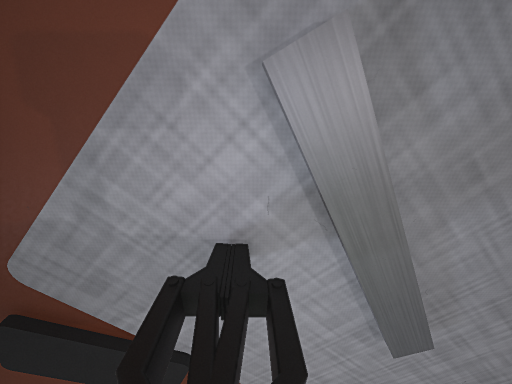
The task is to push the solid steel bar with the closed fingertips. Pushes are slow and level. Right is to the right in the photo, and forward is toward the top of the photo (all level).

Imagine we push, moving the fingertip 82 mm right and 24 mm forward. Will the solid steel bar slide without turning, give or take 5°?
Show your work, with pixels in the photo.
The push goes from (232, 254) to (389, 218).
In the photo, it goes mostly right.
The center of mass is at (374, 249).
The push's line passes above the center of mass.
Pushing right, above the center of mass, turns it clockwise.
Answer: No
